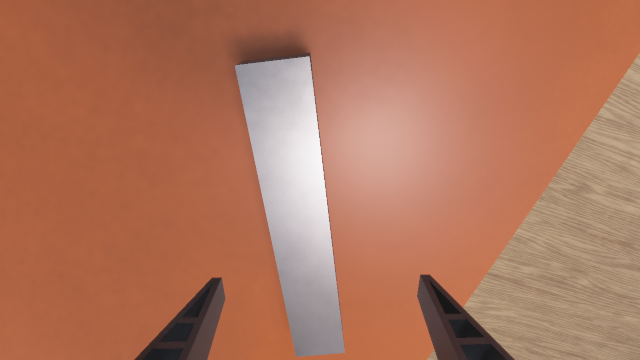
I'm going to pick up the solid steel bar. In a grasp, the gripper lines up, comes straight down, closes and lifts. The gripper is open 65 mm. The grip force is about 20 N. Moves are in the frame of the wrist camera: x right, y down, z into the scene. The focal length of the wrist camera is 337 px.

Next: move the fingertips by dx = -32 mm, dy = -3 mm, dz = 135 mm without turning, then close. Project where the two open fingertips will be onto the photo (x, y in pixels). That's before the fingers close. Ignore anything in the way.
[232, 225] and [320, 224]

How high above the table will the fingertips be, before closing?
11 mm

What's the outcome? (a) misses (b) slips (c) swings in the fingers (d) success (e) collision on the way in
e
